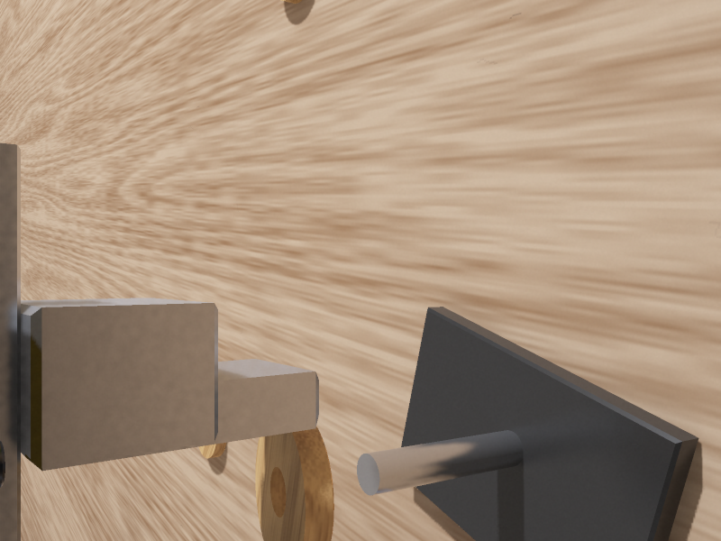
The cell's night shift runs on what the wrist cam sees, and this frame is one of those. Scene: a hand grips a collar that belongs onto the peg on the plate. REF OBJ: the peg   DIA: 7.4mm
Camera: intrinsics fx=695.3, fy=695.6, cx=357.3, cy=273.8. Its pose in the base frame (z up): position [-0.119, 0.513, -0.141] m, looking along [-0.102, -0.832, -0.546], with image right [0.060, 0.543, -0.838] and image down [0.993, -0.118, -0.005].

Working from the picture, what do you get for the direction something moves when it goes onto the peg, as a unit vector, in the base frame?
[0.00, 0.00, -1.00]

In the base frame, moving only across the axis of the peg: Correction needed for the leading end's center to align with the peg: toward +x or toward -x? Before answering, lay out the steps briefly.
Move toward the bottom of the picture ≈ -0.5 mm, along [0.98, 0.21, 0.00]
Move further from the camera ≈ -0.7 mm, along [0.21, -0.98, 0.00]
x: -0.5 × 0.98 + -0.7 × 0.21 = -0.6 mm
=> -x

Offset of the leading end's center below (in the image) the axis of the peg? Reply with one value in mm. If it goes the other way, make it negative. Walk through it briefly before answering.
Leading end at (304, 488), peg at (367, 474)
Gap along the axis ≈ 12.5 mm
Pushed straight on, it lands at (366, 477)
Its miss has a component of 2.6 px toward the bottom of the picture
Scale that way ≈ 5.8 px/mm
Offset = 2.6 / 5.8 = 0.4 mm
=> 0.4

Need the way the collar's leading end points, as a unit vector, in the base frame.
[0.03, 0.13, -0.99]

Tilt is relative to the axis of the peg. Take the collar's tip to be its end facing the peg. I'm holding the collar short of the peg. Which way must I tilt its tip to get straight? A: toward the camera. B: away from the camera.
B

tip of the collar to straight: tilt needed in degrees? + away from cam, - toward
+7°

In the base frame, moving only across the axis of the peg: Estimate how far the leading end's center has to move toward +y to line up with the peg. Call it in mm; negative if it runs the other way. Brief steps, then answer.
Move toward the bottom of the picture ≈ -0.5 mm, along [0.98, 0.21, 0.00]
Move further from the camera ≈ -0.7 mm, along [0.21, -0.98, 0.00]
y: -0.5 × 0.21 + -0.7 × -0.98 = 0.6 mm
=> 0.6

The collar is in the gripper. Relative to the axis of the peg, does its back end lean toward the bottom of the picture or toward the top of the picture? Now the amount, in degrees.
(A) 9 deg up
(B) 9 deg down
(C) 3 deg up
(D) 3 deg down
C

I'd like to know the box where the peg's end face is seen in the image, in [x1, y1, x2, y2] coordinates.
[356, 453, 379, 495]

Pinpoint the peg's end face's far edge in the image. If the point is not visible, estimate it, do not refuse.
(357, 476)

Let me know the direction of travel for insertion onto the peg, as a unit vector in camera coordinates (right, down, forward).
[0.84, 0.01, 0.55]

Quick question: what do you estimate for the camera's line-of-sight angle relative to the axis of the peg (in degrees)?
57 deg

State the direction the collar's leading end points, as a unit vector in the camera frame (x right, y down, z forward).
[0.90, 0.02, 0.43]

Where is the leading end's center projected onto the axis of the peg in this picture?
(306, 485)

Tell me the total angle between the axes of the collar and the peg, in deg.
8 deg
